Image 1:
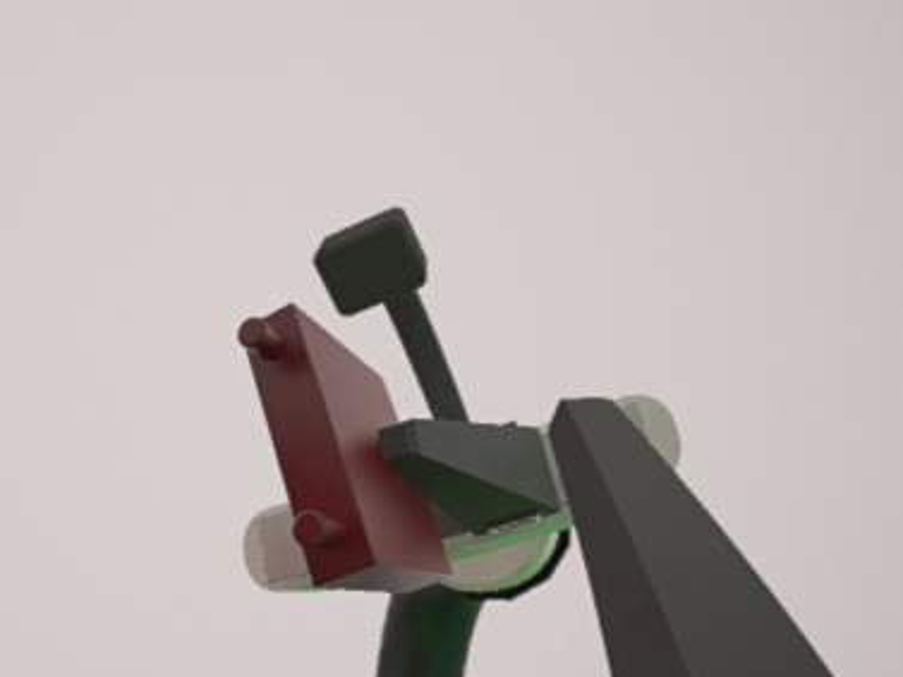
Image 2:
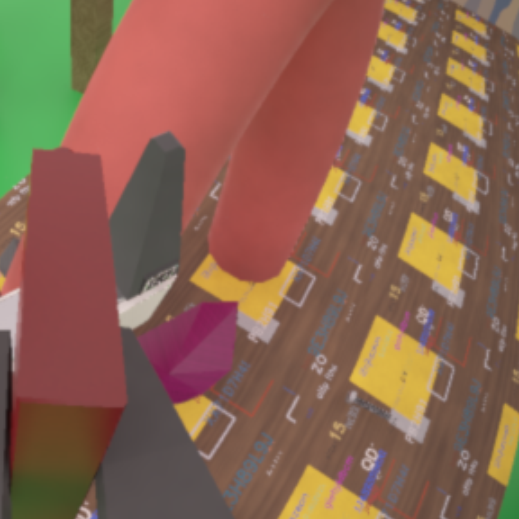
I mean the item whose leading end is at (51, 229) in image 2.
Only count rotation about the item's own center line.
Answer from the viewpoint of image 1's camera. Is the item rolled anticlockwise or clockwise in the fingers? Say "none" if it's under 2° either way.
anticlockwise
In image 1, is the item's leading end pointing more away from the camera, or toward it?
toward
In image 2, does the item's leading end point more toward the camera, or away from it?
away
